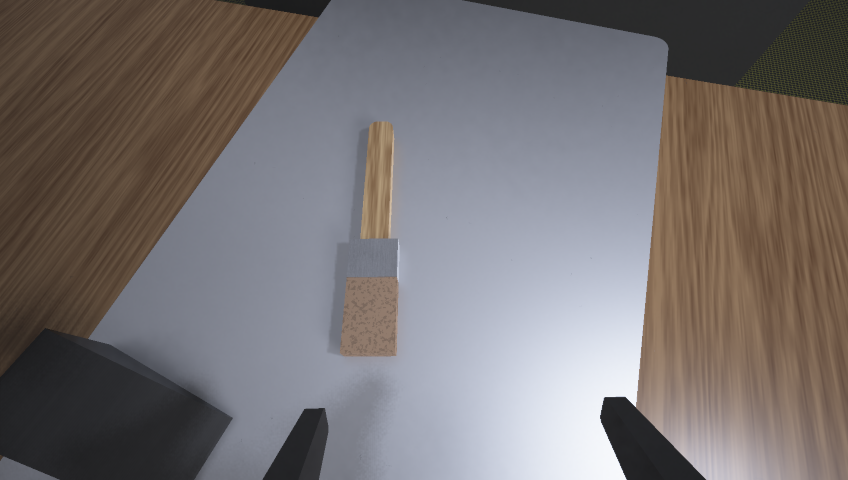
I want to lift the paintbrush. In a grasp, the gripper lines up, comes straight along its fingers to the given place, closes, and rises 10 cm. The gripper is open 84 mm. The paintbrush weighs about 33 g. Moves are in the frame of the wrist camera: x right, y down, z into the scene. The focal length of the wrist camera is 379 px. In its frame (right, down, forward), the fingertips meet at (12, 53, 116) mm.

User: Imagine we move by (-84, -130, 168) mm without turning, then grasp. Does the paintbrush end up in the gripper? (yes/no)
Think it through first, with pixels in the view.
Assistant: Open fingertips: (272, 139) and (384, 134)
Their height above the table: 11 mm
Way in: a finger hits the paintbrush at (392, 142).
Answer: no

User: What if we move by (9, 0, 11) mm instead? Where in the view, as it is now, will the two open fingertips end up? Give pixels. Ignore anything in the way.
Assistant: (361, 402) and (612, 392)

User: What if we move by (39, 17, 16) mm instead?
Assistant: (450, 446) and (693, 437)

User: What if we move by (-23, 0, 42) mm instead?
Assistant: (298, 370) and (500, 362)

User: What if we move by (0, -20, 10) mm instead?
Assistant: (334, 342) and (588, 332)

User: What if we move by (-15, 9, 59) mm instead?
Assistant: (327, 377) and (509, 370)

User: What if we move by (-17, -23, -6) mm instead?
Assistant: (261, 347) and (552, 336)
